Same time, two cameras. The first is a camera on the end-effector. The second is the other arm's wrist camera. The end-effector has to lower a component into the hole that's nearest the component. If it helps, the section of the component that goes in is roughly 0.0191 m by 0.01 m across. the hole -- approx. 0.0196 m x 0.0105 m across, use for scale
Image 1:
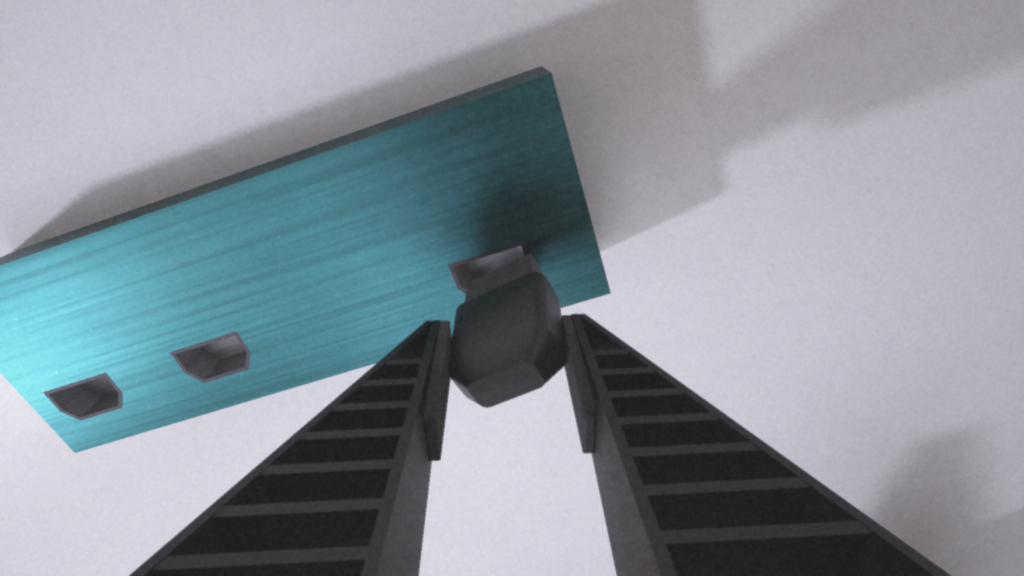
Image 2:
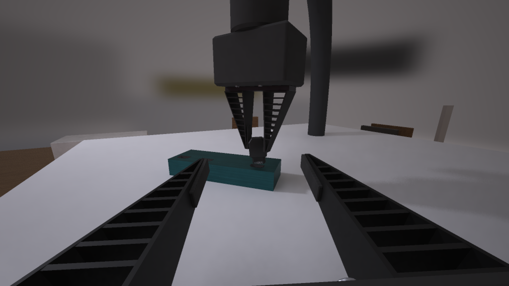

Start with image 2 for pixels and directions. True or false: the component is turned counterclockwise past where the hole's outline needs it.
True

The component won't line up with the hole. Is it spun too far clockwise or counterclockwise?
It's spun 11° too far counterclockwise.

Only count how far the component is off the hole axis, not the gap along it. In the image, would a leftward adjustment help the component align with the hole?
Yes

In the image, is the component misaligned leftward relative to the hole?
No

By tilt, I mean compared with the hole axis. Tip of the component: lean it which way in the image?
Left

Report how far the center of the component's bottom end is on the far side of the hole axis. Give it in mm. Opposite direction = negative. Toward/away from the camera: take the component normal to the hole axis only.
-2

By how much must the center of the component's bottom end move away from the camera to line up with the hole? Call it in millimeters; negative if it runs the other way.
+2

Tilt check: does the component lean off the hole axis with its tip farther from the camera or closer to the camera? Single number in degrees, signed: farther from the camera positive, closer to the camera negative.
+5

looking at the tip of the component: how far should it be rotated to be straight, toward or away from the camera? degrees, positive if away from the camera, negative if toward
-5°
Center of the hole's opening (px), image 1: (493, 272)
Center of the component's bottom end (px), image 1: (507, 282)
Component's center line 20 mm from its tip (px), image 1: (507, 328)
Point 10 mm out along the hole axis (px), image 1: (493, 288)
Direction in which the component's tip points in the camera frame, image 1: [0.00, -0.55, 0.83]
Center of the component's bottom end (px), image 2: (259, 162)
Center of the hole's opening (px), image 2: (256, 165)
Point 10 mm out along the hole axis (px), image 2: (256, 159)
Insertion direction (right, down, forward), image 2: [-0.01, 0.97, 0.25]
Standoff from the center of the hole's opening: 6 mm
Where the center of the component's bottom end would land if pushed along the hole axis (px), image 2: (259, 166)
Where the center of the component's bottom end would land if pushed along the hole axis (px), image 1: (507, 272)

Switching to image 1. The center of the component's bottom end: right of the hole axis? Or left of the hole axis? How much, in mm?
4 mm right

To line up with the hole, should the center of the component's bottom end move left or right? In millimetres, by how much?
4 mm left
